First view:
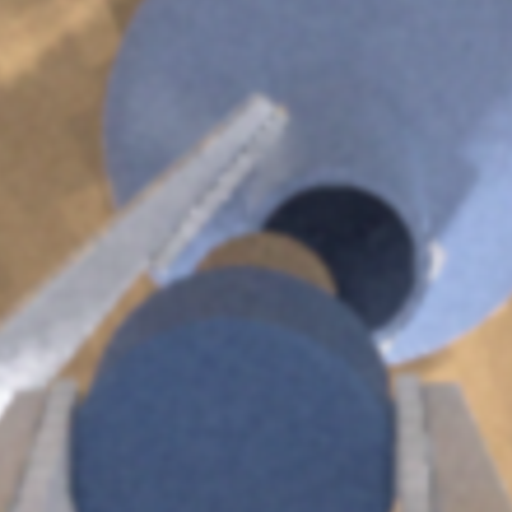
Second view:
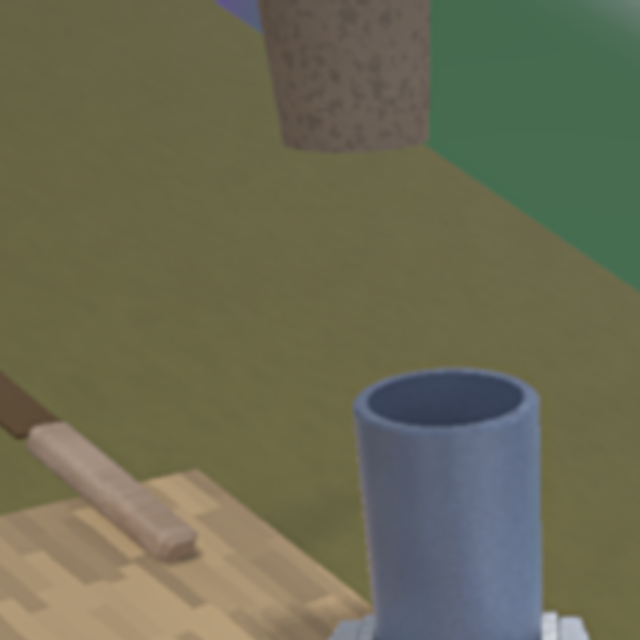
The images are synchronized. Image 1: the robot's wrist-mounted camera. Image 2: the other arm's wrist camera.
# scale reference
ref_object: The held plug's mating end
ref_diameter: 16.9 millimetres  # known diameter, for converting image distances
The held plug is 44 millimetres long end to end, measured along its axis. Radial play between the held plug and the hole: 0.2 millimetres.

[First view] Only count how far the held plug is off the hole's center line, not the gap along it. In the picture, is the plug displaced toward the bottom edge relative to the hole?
No
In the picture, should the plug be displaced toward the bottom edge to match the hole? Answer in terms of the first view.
Yes
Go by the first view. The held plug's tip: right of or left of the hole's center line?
left
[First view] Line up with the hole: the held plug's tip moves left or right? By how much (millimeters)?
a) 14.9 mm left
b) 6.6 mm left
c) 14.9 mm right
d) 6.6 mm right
d
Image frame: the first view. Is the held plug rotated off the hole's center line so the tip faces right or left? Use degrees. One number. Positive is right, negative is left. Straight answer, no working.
0
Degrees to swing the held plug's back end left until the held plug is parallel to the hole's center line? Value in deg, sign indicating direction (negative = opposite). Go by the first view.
0
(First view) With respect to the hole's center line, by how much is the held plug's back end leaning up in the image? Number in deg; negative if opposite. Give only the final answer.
0
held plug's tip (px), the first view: (260, 307)
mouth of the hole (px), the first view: (335, 264)
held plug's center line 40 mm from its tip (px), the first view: (235, 462)
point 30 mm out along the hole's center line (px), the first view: (331, 351)
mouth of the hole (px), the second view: (445, 397)
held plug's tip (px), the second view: (356, 140)
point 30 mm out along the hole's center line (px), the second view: (428, 98)
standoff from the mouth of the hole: 26.7 mm
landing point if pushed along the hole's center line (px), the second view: (379, 405)
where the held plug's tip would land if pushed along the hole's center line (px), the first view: (271, 234)
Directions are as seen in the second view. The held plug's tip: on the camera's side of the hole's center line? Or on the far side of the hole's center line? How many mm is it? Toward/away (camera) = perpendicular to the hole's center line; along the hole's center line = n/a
camera's side, 1.2 mm
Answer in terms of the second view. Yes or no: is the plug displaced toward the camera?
Yes
